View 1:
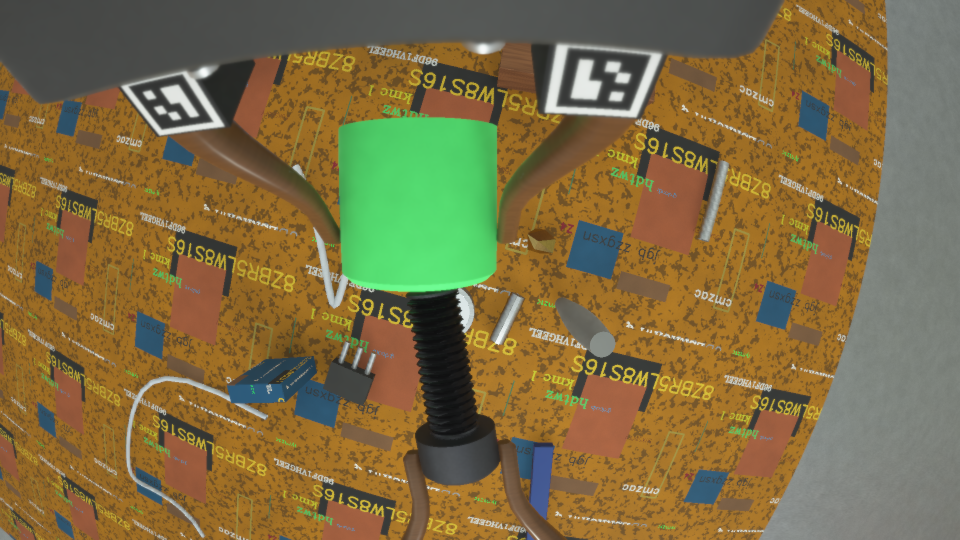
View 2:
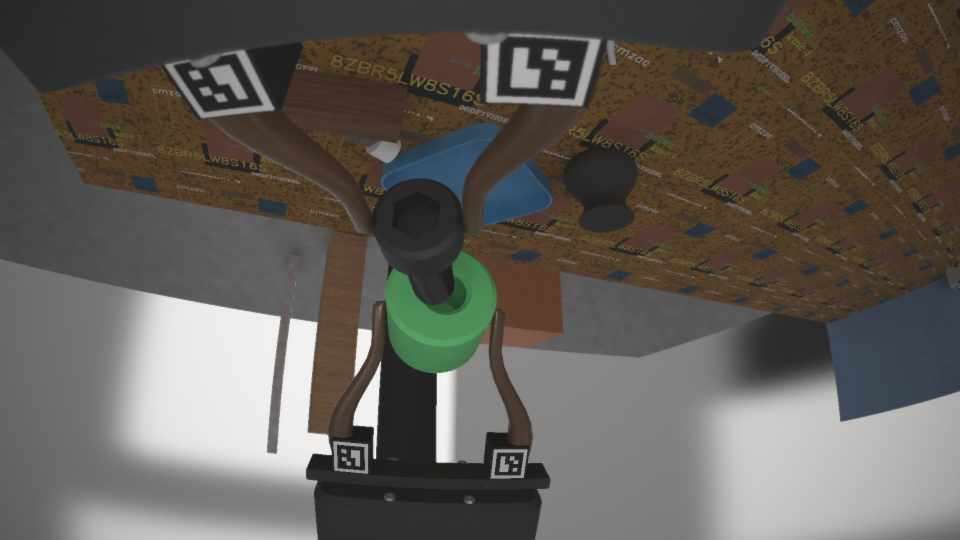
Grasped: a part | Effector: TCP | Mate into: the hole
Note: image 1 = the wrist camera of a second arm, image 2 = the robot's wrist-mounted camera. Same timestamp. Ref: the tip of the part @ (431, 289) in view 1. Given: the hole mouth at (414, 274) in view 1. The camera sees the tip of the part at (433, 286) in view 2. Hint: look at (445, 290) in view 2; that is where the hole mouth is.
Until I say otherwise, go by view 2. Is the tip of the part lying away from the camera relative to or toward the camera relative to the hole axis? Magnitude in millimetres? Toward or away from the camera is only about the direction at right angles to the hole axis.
toward, 1.3 mm
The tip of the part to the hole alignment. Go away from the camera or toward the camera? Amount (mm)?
away, 1.3 mm
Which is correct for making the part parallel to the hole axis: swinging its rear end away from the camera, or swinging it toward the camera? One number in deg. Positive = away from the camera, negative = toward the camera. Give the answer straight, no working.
8
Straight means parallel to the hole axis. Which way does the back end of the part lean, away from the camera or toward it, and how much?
Toward the camera, 8 degrees.
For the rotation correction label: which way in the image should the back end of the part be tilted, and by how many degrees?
Right, 7°
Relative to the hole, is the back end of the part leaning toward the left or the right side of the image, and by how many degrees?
Toward the left side, 7 degrees
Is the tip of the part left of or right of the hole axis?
left
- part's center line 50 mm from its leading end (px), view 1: (457, 446)
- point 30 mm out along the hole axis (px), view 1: (417, 370)
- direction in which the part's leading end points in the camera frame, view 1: [-0.14, -0.99, -0.06]
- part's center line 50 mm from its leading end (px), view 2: (419, 227)
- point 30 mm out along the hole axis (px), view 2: (454, 252)
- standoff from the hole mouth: 4.3 mm
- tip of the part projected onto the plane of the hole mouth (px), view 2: (433, 291)
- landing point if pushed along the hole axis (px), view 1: (431, 275)
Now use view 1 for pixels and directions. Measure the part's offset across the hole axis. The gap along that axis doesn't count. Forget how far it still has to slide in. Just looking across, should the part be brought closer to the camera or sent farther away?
farther away
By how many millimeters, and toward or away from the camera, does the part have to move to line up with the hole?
1.3 mm away from the camera.
